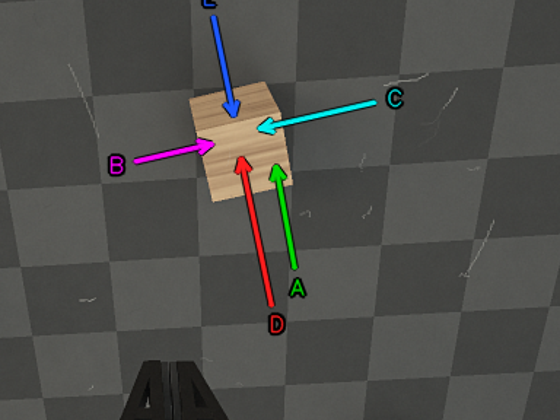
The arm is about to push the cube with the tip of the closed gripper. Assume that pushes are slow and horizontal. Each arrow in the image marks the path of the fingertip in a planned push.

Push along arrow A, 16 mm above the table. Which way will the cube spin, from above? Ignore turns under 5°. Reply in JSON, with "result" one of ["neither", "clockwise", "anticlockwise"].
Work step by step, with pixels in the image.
The push goes from [294, 267] to [276, 167].
In the image, it goes mostly up.
The center of mass is at [239, 140]. Projected to the push's height, it's at [242, 149].
The push's line passes right of the center of mass.
Pushing up, right of the center of mass, turns it counterclockwise.
Answer: {"result": "anticlockwise"}
